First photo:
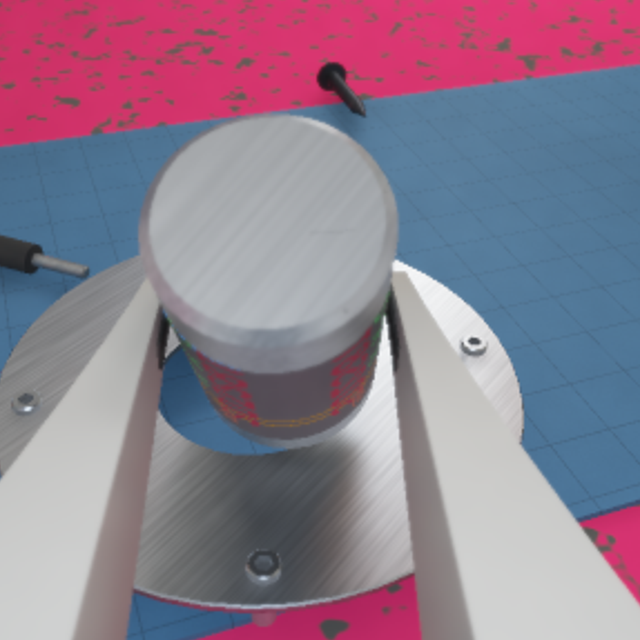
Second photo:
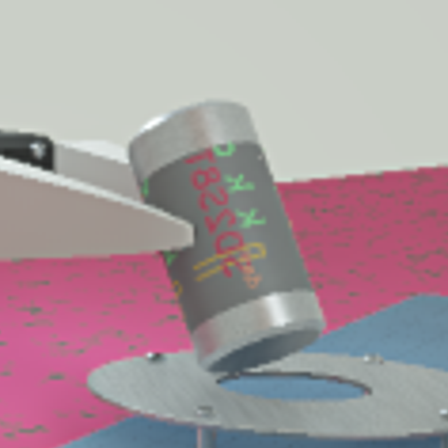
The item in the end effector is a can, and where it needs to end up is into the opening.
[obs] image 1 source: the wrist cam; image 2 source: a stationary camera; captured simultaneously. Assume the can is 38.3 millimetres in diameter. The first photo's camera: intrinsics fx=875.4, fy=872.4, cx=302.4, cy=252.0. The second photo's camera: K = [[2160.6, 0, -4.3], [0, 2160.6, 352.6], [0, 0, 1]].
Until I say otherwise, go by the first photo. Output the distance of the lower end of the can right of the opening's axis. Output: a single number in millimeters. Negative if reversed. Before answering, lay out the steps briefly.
Lower end at (288, 363), opening at (251, 382)
Gap along the axis ≈ 10.1 mm
Pushed straight in, it lands at (287, 396)
Its miss has a component of 36.3 px right
Scale that way ≈ 4.37 px/mm
Offset = 36.3 / 4.37 = 8.3 mm
=> 8.3
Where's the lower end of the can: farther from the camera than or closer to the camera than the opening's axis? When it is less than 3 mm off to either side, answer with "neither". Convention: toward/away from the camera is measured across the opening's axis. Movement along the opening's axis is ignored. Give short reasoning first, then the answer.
The first photo: lower end at (288, 363), opening at (251, 382)
The second photo: lower end at (264, 352), opening at (293, 385)
Let g be the gap along the axis, d the offset away from the first photo's camera, and s the offset to the right in the first photo
s ≈ 8.3 mm
In the first photo it looks 3.9 mm out along the axis: 0.73 g + 0.68 d - 0.02 s = 3.9
In the second photo it looks 9.2 mm out along the axis: 0.98 g - 0.11 d - 0.15 s = 9.2
Solving: g = 10.1 mm, d = -4.9 mm
=> Closer
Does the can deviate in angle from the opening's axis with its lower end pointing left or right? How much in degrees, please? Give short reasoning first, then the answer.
Lower end at (288, 363)
50 mm back along its center line: (275, 277)
If it were straight, that would be at (293, 164)
The difference has a component of 18.0 px left
At about 5.61 px/mm, that's 18.0 / 5.61 = 3.2 mm
Its rear end leans asin(3.2 / 50) = 4° that way, so its lower end points right
=> Right, 4 degrees
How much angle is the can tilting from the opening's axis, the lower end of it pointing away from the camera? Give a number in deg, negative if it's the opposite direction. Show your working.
If it were straight, the can would be seen about 48° from end-on
It's seen about 17° from end-on
Its rear end leans 48 - 17 = 31° closer to the camera, so its lower end points farther from the camera
=> 31
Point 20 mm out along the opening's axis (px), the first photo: (250, 314)
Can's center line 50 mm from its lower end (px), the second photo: (209, 195)
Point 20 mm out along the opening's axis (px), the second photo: (297, 317)
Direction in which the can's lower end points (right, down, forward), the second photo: [0.29, 0.92, -0.25]
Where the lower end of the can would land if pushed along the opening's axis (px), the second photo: (262, 386)
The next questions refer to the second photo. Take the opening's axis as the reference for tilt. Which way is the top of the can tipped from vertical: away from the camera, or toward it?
away
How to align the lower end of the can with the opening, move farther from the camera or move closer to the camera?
Farther
